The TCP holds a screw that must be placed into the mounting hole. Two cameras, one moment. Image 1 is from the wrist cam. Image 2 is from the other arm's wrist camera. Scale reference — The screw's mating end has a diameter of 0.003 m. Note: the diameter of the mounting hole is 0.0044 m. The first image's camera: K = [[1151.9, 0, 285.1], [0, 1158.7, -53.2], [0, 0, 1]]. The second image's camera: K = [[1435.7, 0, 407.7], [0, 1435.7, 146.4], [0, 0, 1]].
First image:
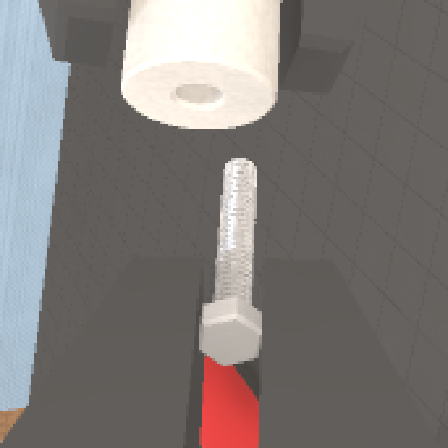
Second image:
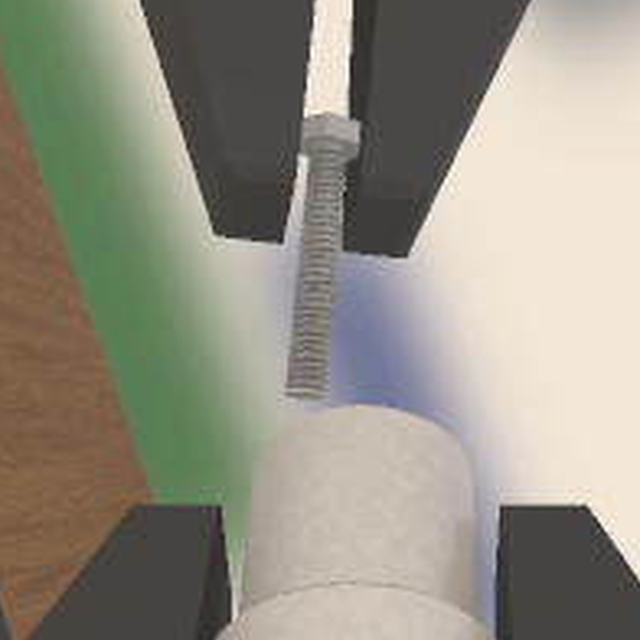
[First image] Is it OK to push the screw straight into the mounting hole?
Not yet. Swing the screw's tail end 30.0° farther from the camera, pivoting on its leading end. Move the screw 4.3 mm left. Then push it straight in.
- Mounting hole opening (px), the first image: (198, 97)
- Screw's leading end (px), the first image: (240, 170)
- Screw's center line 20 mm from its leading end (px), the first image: (230, 333)
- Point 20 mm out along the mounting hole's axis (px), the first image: (179, 313)
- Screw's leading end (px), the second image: (304, 396)
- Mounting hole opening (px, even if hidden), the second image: (363, 476)
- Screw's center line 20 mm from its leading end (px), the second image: (329, 136)
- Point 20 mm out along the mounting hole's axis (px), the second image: (369, 274)
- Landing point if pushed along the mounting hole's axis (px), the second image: (298, 472)
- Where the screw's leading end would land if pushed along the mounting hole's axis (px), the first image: (244, 101)

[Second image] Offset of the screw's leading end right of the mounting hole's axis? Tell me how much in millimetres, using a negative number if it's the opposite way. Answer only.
-4.3
